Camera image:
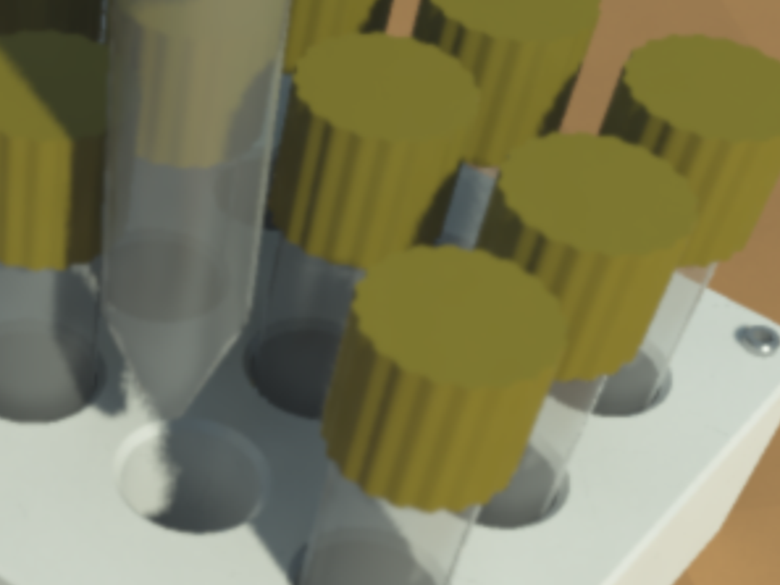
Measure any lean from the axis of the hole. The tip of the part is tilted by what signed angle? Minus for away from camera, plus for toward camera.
+3°

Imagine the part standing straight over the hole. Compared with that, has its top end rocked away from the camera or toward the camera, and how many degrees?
Away from the camera, 3 degrees.

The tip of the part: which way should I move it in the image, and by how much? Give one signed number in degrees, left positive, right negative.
3°

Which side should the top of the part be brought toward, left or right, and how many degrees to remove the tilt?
Right, 3°

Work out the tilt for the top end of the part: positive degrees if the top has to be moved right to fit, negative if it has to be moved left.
+3°

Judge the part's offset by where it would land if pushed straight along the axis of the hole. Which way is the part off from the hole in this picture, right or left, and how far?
Left, 4 mm
